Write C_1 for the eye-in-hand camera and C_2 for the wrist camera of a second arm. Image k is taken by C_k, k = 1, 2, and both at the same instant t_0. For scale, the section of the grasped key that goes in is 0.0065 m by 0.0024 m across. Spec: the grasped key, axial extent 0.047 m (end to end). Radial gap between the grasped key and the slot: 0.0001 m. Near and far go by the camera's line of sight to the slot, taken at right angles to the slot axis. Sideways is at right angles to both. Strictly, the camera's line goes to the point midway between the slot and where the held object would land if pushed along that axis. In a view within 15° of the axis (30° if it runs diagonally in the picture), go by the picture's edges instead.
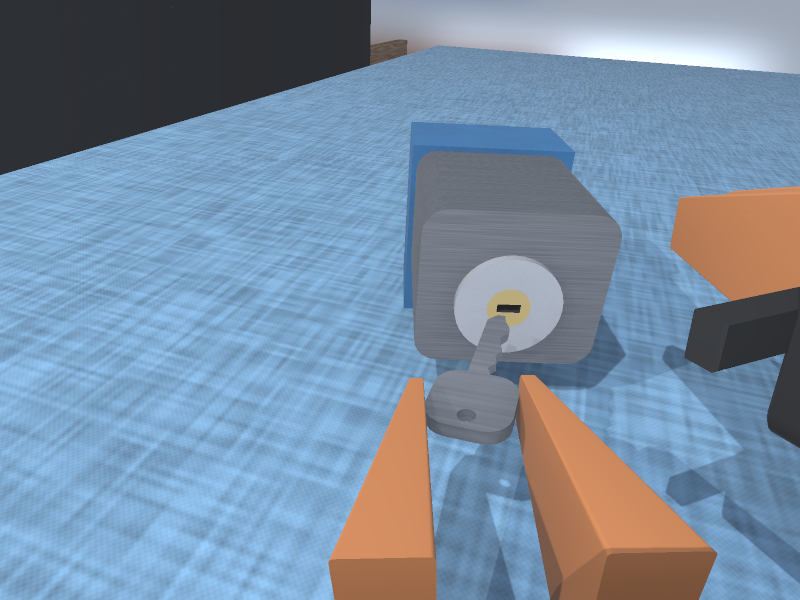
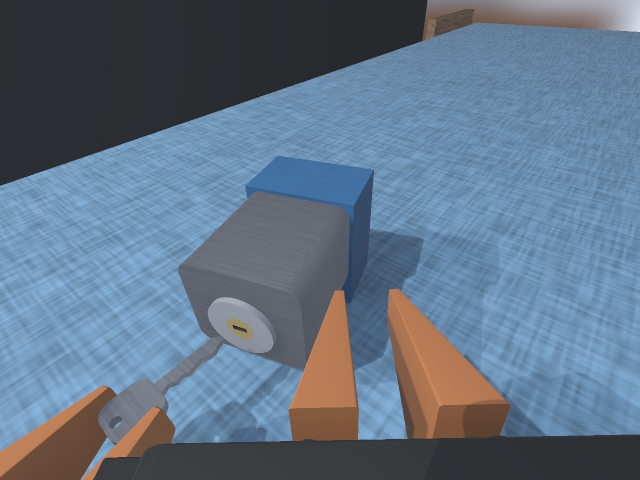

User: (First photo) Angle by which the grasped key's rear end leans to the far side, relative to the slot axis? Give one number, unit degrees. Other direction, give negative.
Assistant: -7
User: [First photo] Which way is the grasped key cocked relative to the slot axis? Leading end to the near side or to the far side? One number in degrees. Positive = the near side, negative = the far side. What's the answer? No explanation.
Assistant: -7
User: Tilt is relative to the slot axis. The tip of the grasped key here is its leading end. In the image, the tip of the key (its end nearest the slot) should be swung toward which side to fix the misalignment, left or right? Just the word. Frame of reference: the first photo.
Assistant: left
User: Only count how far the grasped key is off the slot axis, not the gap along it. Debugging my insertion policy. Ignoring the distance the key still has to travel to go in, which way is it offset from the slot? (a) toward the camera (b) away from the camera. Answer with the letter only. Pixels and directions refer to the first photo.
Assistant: a
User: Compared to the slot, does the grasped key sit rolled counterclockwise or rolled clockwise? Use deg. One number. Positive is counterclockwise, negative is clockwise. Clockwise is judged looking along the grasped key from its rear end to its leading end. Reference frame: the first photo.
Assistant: 5
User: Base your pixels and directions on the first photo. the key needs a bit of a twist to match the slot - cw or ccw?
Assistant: cw
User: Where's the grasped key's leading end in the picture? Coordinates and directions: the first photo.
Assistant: (501, 319)
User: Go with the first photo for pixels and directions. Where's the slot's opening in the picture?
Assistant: (508, 308)
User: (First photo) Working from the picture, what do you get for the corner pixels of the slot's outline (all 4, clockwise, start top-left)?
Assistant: (497, 304), (521, 305), (519, 312), (496, 312)
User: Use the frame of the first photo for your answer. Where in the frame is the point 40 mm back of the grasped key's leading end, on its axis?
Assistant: (469, 412)
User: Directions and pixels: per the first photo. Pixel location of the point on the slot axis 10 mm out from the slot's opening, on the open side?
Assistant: (514, 327)
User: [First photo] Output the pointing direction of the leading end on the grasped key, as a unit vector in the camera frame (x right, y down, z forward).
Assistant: [0.33, -0.47, 0.82]
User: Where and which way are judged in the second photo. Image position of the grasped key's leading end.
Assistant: (222, 339)
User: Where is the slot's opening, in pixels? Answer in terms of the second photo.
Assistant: (239, 328)
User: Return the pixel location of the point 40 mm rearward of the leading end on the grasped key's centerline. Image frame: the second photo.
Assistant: (126, 417)
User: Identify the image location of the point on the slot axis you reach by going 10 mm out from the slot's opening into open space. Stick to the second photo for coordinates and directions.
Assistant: (226, 348)
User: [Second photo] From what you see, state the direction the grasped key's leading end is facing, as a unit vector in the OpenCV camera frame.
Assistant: [0.64, -0.49, 0.59]
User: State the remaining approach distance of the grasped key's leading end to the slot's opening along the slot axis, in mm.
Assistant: 7.3 mm
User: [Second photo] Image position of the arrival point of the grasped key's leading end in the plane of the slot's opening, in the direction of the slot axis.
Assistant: (232, 325)
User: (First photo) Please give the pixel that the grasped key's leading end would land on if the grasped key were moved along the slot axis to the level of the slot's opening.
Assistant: (497, 305)
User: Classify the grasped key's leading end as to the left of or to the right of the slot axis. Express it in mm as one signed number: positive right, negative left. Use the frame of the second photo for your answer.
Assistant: -3.3
